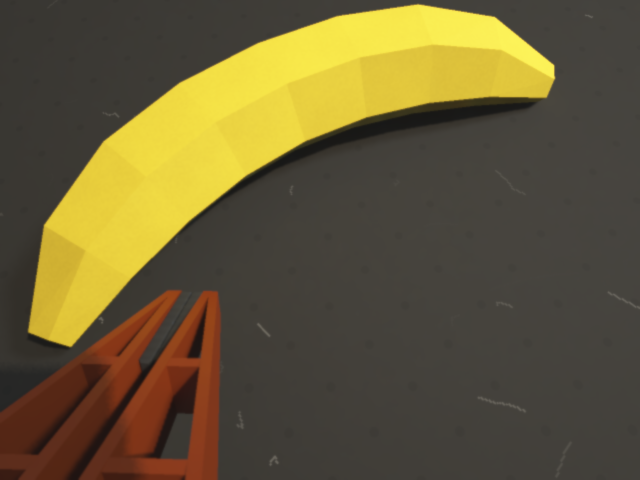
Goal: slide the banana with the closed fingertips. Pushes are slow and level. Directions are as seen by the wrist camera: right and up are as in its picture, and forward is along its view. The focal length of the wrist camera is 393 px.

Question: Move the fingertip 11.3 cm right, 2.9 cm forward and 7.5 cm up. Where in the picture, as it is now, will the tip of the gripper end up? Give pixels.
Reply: (596, 40)

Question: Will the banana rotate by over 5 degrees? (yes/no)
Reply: no
